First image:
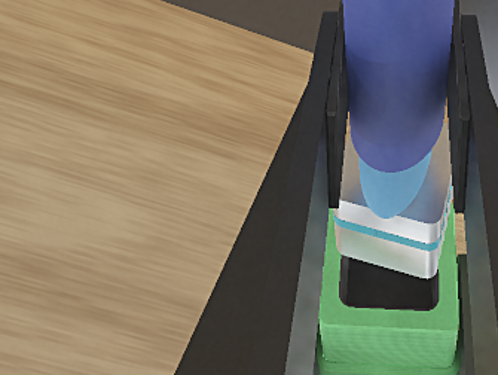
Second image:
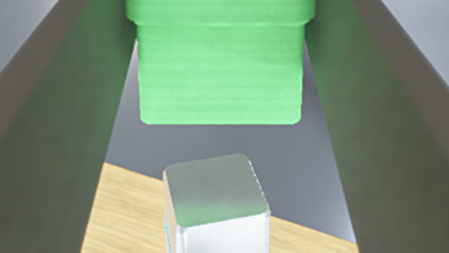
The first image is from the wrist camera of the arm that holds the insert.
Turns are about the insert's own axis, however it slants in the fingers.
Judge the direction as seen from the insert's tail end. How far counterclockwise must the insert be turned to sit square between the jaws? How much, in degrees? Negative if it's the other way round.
+13
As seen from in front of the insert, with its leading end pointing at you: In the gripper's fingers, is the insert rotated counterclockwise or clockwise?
Counterclockwise
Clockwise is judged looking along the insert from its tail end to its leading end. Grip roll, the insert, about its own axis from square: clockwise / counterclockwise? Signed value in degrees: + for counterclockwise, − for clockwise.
-13
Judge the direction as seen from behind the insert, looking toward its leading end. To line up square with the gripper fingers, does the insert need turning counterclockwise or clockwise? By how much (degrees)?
13° counterclockwise
